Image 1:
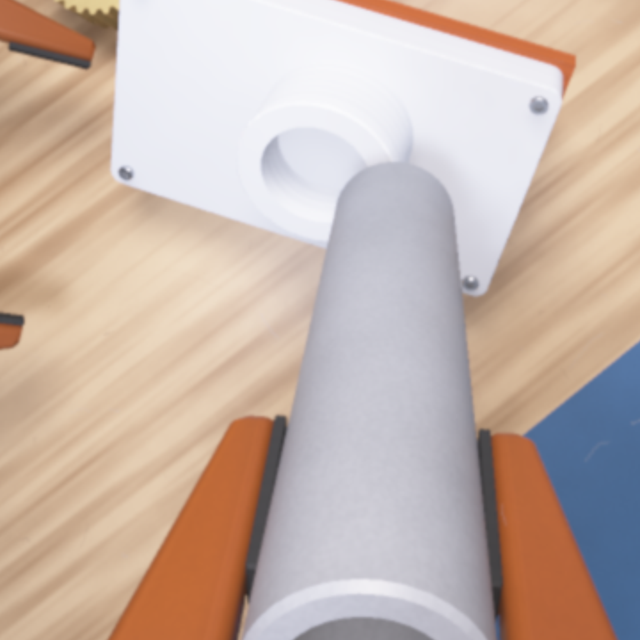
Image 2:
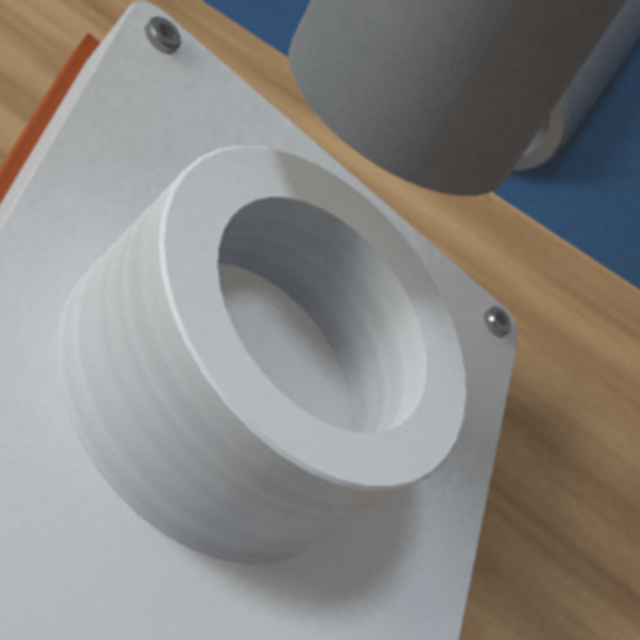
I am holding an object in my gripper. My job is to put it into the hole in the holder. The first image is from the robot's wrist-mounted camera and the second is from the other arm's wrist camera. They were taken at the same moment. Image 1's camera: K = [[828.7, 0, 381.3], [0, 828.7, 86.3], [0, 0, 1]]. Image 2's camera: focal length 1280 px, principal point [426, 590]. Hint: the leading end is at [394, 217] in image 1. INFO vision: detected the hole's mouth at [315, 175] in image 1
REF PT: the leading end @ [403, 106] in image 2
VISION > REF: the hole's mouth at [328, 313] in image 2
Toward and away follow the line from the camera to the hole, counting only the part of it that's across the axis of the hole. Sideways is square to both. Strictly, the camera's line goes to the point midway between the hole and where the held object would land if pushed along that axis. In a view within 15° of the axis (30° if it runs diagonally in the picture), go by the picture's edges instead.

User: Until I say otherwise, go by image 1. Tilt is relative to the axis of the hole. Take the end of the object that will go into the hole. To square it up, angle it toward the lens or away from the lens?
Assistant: Toward the lens
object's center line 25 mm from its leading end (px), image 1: [391, 269]
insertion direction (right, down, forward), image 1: [0.21, -0.48, 0.85]
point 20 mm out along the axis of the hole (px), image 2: [446, 219]
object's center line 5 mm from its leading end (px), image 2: [424, 70]
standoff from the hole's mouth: 12 mm
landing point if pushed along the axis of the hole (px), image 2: [339, 165]
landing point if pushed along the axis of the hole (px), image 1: [403, 188]
